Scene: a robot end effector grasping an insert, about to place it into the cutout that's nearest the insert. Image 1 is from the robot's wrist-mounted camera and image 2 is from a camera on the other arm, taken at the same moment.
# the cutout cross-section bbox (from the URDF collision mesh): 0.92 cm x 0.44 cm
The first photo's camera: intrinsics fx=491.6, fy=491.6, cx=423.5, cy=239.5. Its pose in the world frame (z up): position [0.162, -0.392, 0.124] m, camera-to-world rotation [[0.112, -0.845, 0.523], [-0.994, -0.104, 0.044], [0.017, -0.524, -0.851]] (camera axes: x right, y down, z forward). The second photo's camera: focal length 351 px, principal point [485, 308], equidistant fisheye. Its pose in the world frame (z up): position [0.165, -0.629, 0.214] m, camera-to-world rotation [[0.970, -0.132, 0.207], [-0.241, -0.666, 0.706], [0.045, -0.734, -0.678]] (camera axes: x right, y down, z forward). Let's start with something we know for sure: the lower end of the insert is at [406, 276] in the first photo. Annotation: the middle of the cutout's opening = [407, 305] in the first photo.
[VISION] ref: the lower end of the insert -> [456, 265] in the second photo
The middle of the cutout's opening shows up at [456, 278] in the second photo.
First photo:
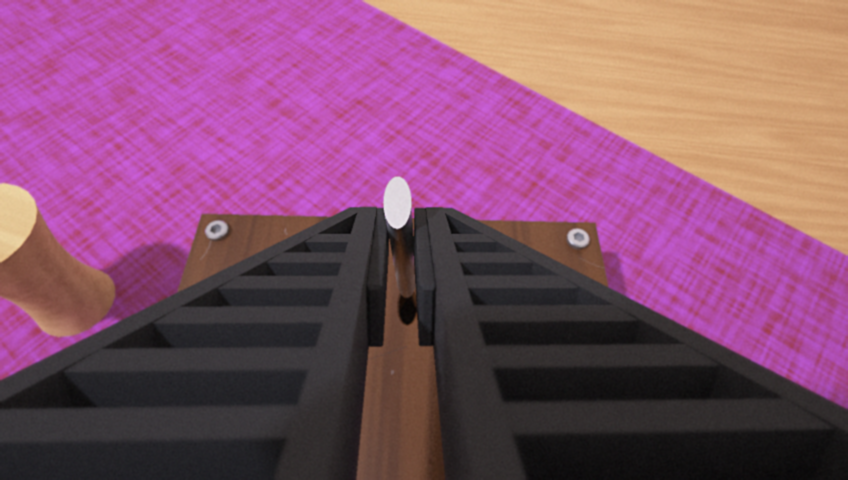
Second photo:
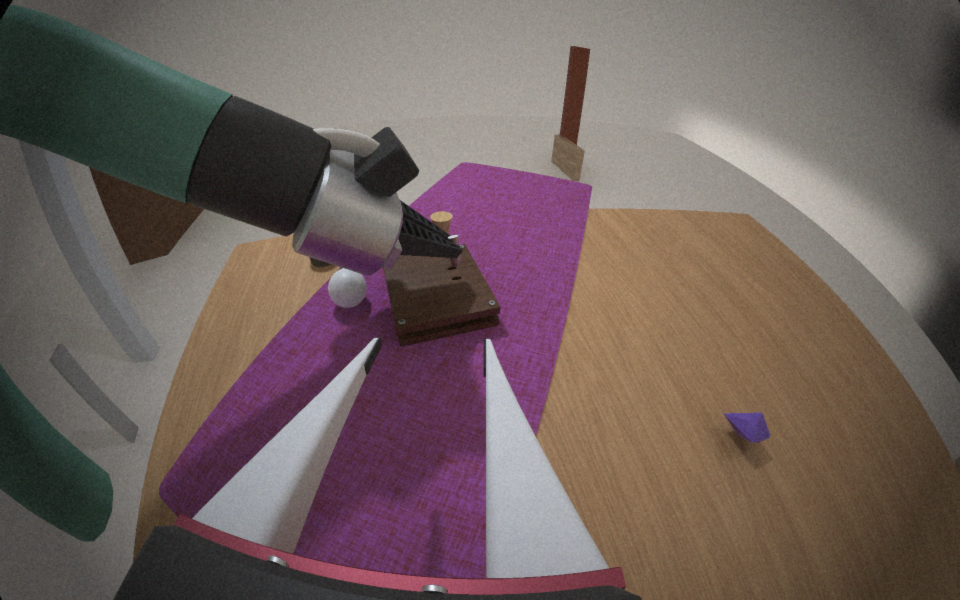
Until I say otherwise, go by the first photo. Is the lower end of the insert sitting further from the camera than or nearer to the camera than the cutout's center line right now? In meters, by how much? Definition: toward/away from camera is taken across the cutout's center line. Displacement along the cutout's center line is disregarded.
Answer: 0.0001 m further

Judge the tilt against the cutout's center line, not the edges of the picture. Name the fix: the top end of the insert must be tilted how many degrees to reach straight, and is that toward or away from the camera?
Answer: 5 degrees away from the camera

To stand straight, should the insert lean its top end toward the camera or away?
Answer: away

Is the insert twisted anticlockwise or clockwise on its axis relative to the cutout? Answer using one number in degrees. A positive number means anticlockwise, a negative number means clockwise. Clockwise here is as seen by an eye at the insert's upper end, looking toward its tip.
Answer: +2
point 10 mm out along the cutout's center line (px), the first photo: [407, 285]
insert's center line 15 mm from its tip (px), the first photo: [402, 243]
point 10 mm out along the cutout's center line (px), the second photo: [456, 269]
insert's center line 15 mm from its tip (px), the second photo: [454, 251]
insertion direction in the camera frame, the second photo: [-0.04, 0.73, 0.68]
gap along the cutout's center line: 0.0139 m
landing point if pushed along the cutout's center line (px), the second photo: [456, 278]
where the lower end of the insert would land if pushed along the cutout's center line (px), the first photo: [407, 304]
